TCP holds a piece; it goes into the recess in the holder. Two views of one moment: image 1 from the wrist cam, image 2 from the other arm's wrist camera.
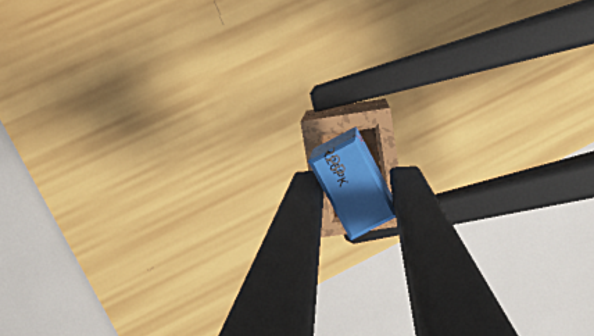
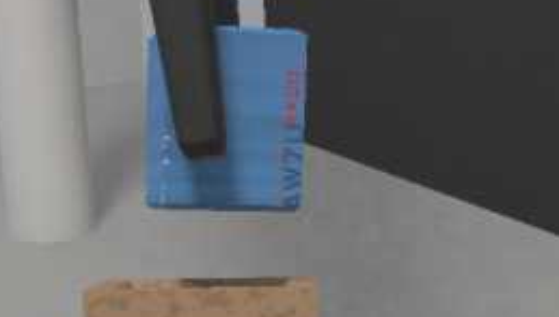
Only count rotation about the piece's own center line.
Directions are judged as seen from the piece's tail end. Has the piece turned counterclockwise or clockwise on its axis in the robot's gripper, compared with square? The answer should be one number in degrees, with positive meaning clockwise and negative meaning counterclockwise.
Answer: -25
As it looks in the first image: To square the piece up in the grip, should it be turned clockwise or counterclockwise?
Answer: clockwise
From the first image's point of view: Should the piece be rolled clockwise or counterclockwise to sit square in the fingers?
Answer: clockwise
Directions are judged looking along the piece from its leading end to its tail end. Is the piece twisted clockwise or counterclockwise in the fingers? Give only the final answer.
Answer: clockwise
